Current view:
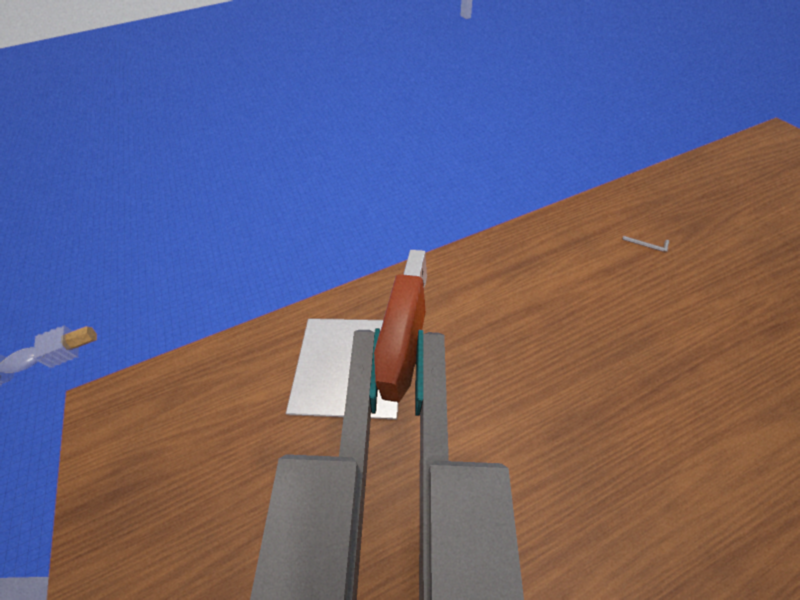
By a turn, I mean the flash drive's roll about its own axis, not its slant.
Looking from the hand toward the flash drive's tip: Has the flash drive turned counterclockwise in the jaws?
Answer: Yes
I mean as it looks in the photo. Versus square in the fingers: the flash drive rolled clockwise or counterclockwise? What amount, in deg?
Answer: Counterclockwise, 7°
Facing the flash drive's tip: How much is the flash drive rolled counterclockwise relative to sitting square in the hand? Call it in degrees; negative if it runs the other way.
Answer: -7
